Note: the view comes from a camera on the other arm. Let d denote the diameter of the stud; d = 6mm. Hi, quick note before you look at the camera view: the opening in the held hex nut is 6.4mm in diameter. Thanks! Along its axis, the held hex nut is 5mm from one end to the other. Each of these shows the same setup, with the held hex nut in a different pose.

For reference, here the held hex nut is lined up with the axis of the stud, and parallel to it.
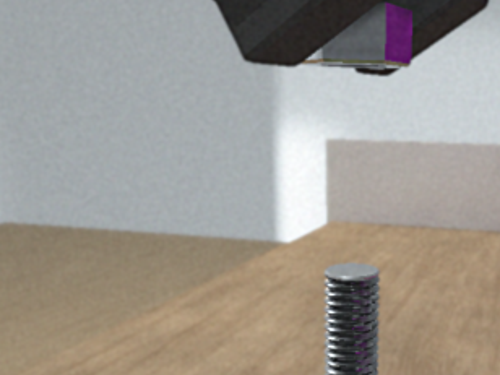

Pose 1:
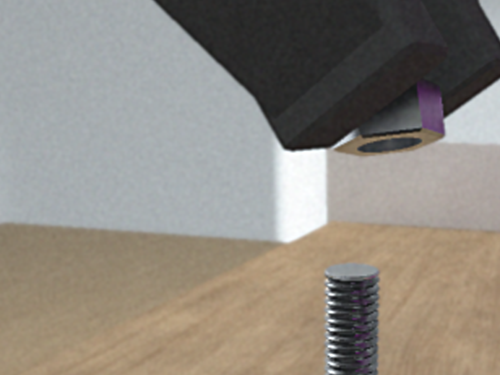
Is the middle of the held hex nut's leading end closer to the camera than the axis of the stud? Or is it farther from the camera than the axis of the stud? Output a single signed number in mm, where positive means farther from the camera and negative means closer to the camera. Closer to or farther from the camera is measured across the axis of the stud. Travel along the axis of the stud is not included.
-2.1
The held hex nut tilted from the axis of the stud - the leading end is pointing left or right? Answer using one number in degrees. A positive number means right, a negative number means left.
8.3
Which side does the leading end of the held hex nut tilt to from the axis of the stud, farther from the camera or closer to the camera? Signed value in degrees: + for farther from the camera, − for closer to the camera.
-15.0
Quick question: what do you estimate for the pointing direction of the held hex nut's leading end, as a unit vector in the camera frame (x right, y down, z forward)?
[0.13, 0.99, 0.01]
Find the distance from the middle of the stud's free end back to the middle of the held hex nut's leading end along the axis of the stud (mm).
13.0
